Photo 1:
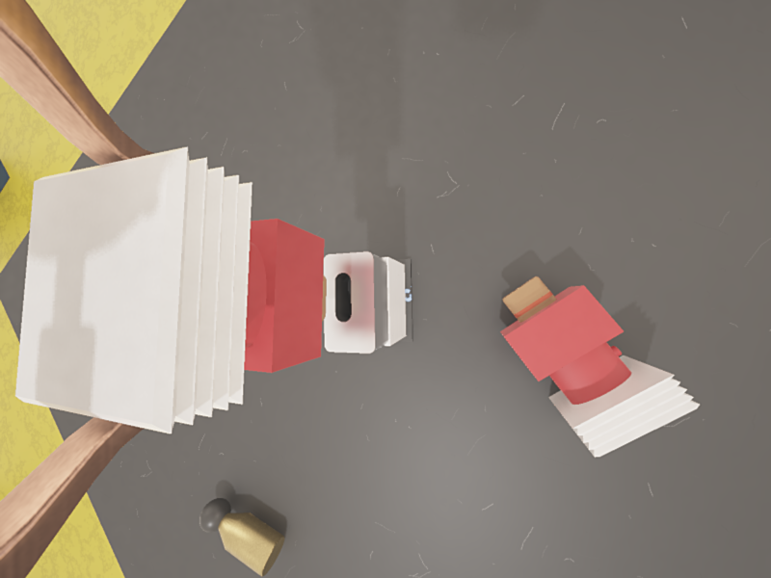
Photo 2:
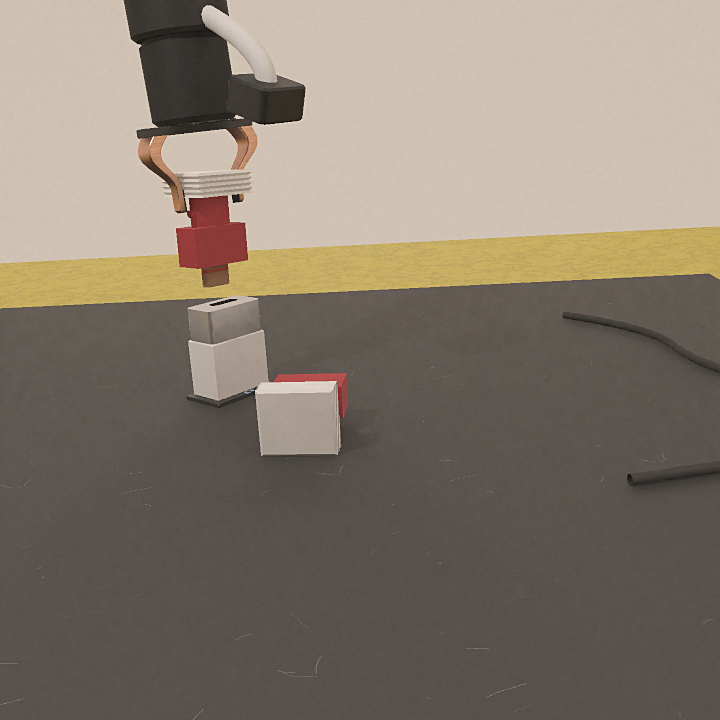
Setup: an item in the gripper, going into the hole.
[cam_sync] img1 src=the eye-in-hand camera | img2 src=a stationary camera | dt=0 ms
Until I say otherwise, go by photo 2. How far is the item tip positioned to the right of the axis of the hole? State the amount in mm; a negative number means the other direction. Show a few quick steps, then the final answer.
Leading end at (216, 285), hole at (223, 302)
Gap along the axis ≈ 12.4 mm
Pushed straight in, it lands at (218, 301)
Its miss has a component of 5.3 px to the left
Scale that way ≈ 1.34 px/mm
Offset = 5.3 / 1.34 = 4.0 mm
=> -4.0

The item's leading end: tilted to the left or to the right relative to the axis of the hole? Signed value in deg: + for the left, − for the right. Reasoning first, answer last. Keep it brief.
Leading end at (216, 285)
50 mm back along its center line: (210, 218)
If it were straight, that would be at (209, 218)
The difference has a component of 0.9 px to the right
At about 1.37 px/mm, that's 0.9 / 1.37 = 0.7 mm
Its tail end leans asin(0.7 / 50) = 1° that way, so its leading end points to the left
=> 1

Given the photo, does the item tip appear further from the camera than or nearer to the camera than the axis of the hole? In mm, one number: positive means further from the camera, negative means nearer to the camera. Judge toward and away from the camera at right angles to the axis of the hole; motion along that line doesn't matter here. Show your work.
Photo 2: leading end at (216, 285), hole at (223, 302)
Photo 1: leading end at (319, 298), hole at (343, 297)
Let g be the gap along the axis, d the offset away from photo 2's camera, and s the offset to the right in photo 2
s ≈ -4.0 mm
In photo 2 it looks 13.1 mm out along the axis: 0.98 g + 0.21 d = 13.1
In photo 1 it looks 0.2 mm across the axis (down is positive): -0.63 d - 0.78 s = 0.2
Solving: g = 12.4 mm, d = 4.6 mm
=> 4.6

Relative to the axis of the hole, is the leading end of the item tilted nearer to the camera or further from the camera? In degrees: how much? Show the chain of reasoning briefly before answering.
If it were straight, the item would be seen about 79° from end-on
It's seen about 81° from end-on
Its tail end leans 81 - 79 = 2° further from the camera, so its leading end points nearer to the camera
=> Nearer, 2°
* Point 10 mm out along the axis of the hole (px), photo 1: (333, 297)
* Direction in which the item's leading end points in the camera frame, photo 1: [0.31, 0.06, 0.95]
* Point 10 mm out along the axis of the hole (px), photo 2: (222, 289)
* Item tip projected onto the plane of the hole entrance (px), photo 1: (332, 297)
